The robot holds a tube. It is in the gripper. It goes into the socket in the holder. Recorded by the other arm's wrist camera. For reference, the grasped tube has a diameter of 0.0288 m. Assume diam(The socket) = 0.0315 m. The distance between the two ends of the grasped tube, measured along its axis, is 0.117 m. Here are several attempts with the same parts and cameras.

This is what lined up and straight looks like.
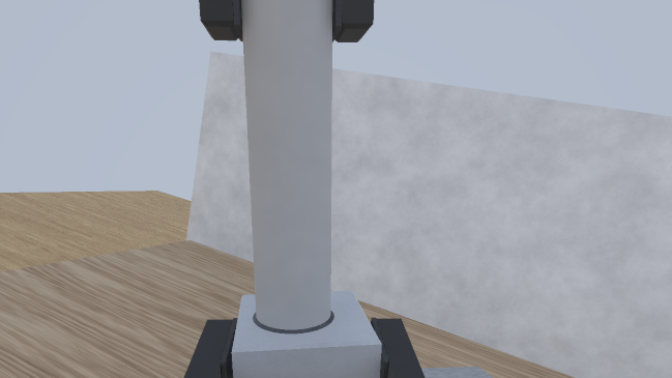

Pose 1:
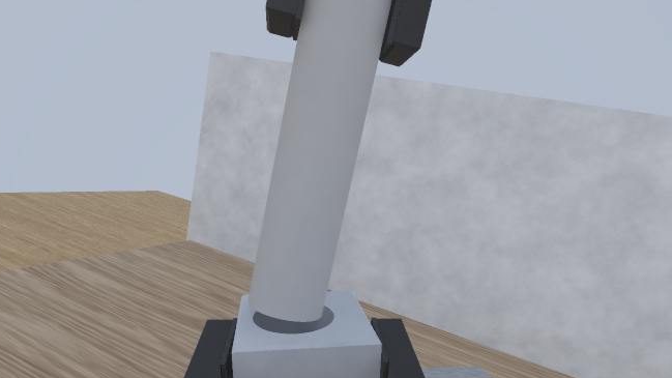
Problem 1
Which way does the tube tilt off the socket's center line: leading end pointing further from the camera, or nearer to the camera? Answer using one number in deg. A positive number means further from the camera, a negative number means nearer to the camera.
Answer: -5

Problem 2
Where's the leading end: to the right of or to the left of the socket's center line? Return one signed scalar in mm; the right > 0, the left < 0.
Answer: -3.3

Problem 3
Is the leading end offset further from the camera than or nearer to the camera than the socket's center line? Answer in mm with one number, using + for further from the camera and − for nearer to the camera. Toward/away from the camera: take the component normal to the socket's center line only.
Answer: -0.2
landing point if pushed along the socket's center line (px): (285, 316)

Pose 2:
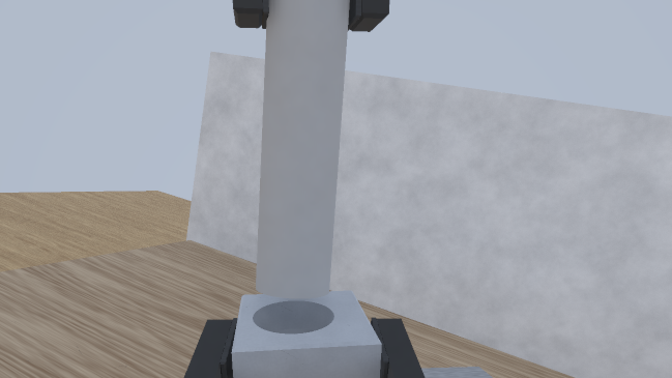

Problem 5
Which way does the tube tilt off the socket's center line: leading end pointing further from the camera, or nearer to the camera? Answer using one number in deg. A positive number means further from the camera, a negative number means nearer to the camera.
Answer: -7

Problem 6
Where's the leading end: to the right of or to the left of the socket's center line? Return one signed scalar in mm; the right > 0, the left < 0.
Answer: -0.2

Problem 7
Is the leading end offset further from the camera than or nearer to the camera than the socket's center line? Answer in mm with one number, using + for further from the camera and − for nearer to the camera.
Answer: +4.3
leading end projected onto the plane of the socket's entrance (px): (293, 311)

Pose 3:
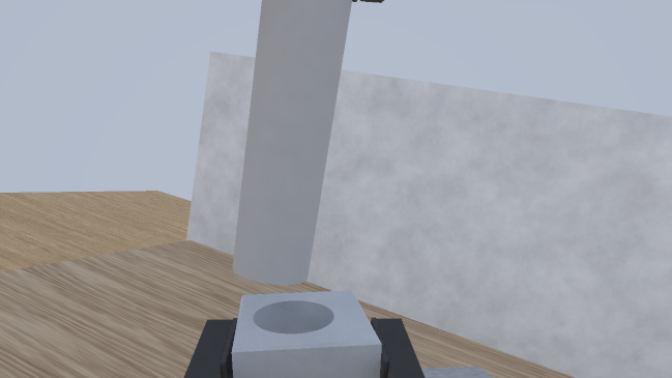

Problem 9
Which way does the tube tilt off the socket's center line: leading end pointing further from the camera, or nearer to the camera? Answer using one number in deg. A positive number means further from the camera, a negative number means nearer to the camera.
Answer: 0

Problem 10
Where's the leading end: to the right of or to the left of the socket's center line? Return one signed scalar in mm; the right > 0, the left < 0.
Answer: -8.4

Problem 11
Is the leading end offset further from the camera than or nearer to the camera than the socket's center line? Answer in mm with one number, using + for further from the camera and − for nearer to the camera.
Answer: +2.7
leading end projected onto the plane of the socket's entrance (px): (272, 313)

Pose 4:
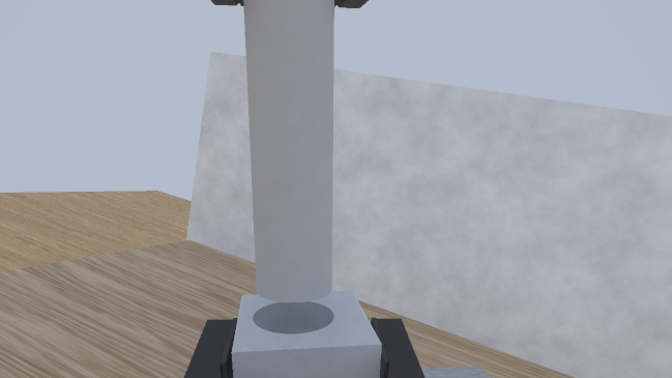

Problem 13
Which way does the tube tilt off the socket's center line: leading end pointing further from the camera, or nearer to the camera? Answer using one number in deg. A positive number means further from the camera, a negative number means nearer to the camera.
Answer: 0

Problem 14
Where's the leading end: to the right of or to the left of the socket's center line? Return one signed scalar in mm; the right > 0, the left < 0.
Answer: +0.5

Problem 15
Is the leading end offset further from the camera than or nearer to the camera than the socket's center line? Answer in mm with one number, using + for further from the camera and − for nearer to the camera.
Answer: +0.9
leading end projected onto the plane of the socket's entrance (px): (294, 314)

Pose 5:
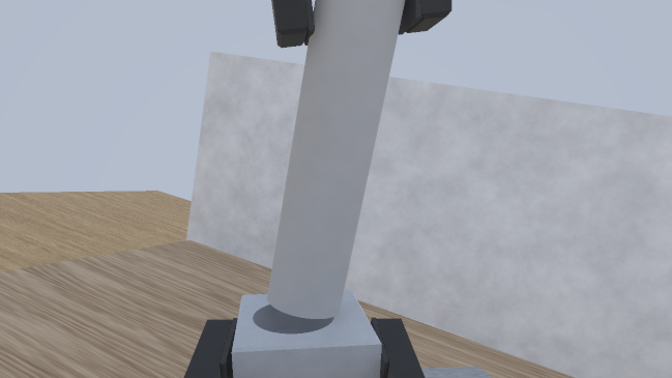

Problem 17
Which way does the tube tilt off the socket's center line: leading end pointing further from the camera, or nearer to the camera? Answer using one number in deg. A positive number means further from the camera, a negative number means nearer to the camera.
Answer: 0

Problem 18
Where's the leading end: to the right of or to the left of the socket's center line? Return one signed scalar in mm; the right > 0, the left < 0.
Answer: +4.0

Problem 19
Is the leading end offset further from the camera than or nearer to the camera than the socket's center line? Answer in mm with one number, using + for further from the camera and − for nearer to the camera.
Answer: +3.0
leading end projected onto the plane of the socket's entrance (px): (303, 312)

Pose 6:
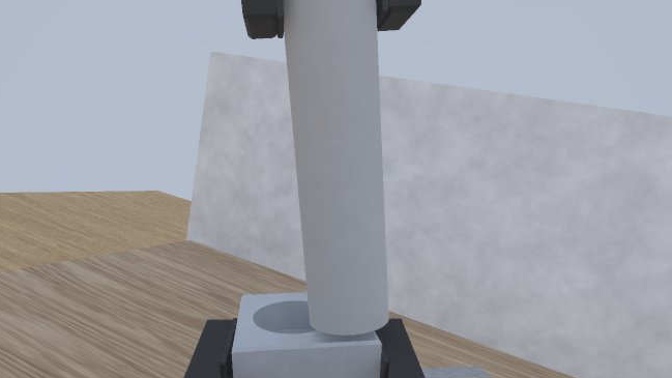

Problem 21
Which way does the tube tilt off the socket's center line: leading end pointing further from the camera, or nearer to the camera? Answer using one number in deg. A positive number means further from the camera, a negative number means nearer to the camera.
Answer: -2

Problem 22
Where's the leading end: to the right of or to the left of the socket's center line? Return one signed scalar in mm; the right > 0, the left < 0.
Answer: +20.8

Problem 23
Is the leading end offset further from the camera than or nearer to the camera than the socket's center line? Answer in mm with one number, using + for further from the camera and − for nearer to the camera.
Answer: -8.9
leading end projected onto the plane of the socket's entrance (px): (348, 325)

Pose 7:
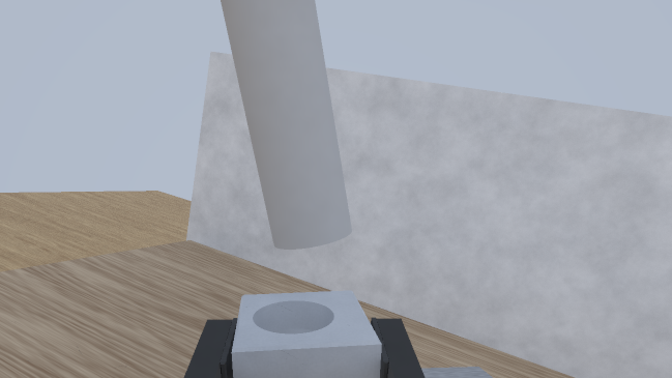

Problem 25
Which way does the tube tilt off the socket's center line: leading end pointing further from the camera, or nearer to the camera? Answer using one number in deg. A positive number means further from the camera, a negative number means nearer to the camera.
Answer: 0

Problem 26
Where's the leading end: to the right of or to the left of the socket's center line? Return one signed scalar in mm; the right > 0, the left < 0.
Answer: +7.6

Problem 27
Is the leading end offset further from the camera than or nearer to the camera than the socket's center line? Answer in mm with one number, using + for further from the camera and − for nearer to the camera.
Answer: -1.7
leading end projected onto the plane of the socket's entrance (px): (313, 317)
